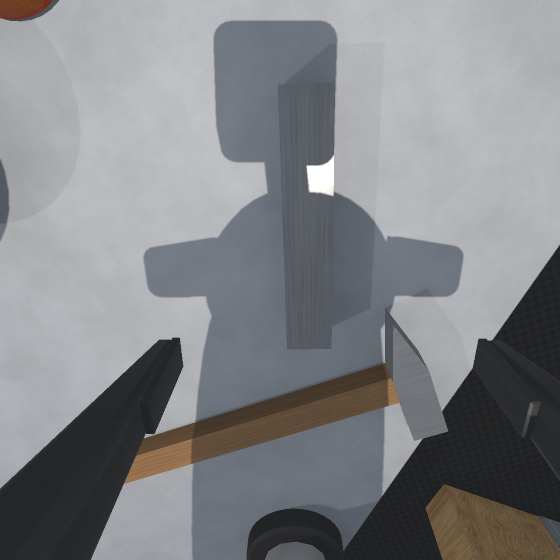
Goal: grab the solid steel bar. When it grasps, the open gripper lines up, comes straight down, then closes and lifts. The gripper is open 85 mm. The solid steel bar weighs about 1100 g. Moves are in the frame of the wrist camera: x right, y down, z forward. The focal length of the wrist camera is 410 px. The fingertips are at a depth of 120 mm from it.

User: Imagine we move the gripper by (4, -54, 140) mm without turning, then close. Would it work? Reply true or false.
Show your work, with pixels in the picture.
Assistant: Open fingertips: (240, 228) and (375, 227)
Their height above the table: 16 mm
Way in: clear.
The fingers overlap it by 13 mm from their tips.
Width at the pads: 30 mm
Once gripped, the pads press on it head-on.
Weight: about 1100 g
Center of mass: (307, 226), 2 mm horizontally from the middle of where it's gripped
The pads can hold that.
Answer: true

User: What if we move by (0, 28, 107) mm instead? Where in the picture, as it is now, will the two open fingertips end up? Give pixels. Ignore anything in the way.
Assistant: (228, 368) and (382, 368)

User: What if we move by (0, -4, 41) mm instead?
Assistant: (207, 323) and (424, 323)

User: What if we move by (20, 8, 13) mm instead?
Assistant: (253, 368) and (518, 369)

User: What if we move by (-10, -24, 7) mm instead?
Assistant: (155, 269) and (432, 268)

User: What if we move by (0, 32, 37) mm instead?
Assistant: (204, 417) and (428, 419)

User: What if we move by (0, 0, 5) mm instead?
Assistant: (186, 348) and (466, 349)

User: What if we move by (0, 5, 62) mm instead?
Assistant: (215, 338) and (407, 339)
